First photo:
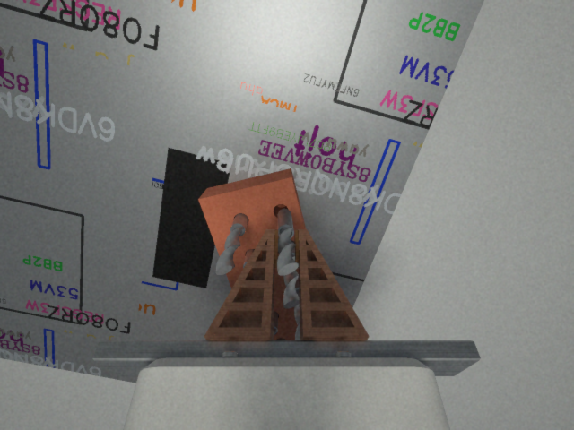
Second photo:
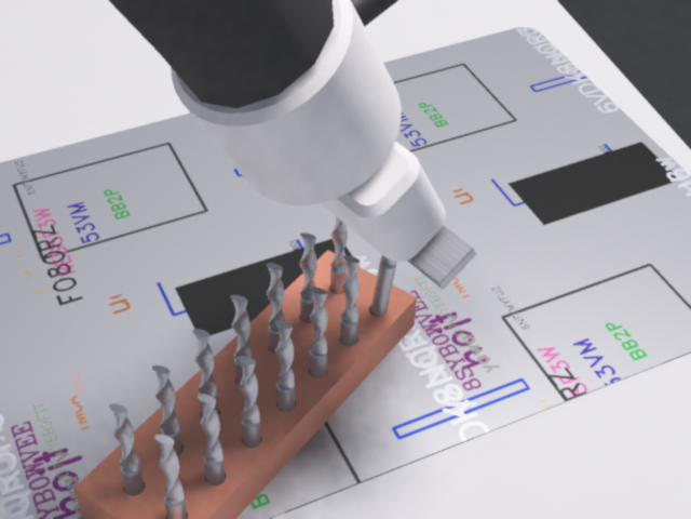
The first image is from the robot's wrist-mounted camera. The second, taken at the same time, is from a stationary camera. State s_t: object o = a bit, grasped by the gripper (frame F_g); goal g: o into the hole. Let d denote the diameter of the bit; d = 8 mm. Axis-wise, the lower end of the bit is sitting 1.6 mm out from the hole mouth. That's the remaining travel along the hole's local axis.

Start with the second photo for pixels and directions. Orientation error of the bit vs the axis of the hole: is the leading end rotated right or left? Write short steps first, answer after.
Leading end at (378, 311)
30 mm back along its center line: (387, 265)
If it were straight, that would be at (381, 267)
The difference has a component of 6.5 px right
At about 2.16 px/mm, that's 6.5 / 2.16 = 3.0 mm
Its rear end leans asin(3.0 / 30) = 6° that way, so its leading end points left
Final answer: Left
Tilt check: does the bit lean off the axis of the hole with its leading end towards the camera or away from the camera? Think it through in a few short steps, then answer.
If it were straight, the bit would be seen about 42° from end-on
It's seen about 46° from end-on
Its rear end leans 46 - 42 = 4° away from the camera, so its leading end points towards the camera
Final answer: Towards
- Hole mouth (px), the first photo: (280, 211)
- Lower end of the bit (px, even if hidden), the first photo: (284, 214)
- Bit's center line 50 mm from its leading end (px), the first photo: (286, 247)
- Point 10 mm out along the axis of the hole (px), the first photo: (280, 218)
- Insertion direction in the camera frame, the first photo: [0.00, -0.38, 0.93]
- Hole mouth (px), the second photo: (377, 309)
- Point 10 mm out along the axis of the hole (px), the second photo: (378, 295)
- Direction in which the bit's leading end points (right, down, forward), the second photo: [-0.12, 0.74, 0.66]
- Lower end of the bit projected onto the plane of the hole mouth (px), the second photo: (378, 313)
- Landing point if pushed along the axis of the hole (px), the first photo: (284, 213)
